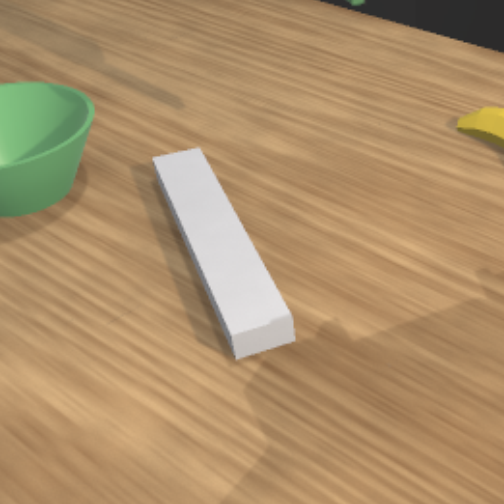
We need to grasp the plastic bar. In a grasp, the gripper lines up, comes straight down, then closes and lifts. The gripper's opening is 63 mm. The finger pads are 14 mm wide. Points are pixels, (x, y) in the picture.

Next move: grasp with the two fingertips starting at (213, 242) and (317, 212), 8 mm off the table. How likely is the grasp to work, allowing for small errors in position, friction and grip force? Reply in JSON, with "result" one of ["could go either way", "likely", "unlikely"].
{"result": "unlikely"}
